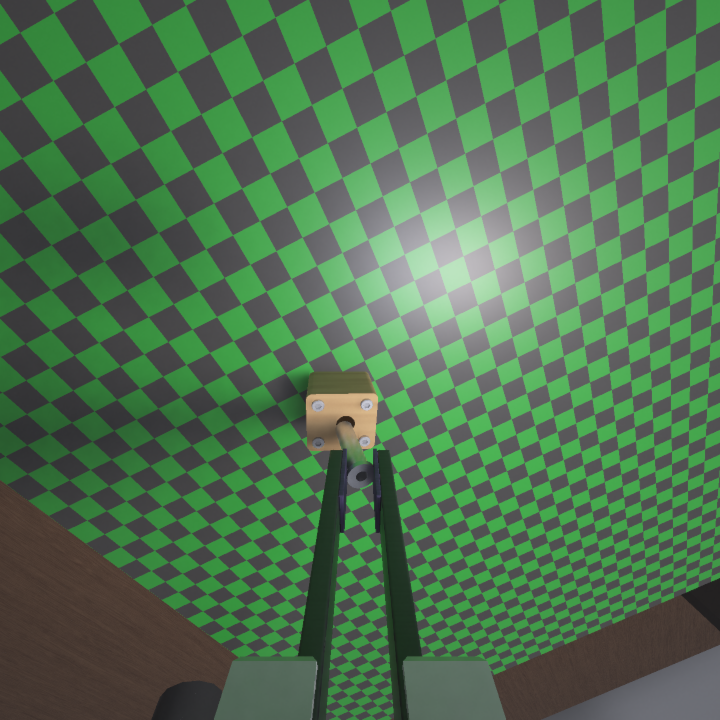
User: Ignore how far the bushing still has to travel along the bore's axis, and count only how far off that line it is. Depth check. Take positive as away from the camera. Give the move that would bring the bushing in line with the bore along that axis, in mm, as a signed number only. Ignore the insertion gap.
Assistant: -2

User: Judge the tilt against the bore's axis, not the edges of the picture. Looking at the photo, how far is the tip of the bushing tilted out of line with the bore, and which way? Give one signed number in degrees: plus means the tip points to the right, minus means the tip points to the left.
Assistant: -8°

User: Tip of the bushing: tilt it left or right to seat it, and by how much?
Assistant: Right by 8°

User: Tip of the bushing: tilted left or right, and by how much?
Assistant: Left by 8°

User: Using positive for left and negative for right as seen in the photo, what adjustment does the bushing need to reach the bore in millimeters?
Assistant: -1 mm
